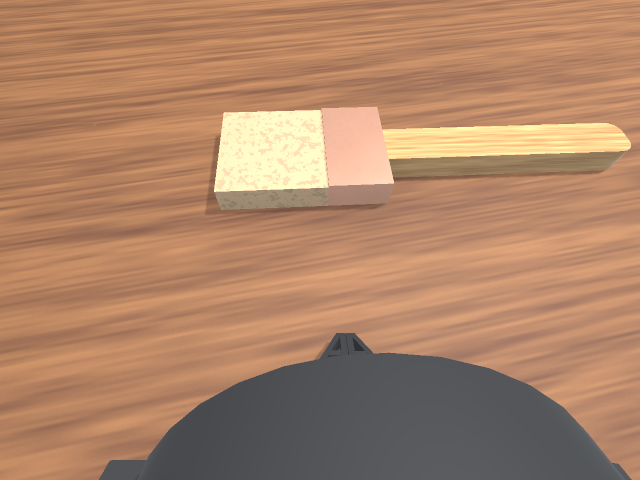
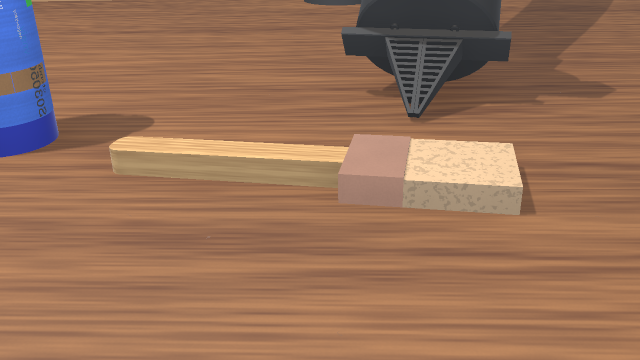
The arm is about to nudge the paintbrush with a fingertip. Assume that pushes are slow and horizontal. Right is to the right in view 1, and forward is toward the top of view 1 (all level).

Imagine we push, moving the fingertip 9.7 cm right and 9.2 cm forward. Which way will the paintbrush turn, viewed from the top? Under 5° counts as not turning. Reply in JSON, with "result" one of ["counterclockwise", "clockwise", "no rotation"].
{"result": "counterclockwise"}
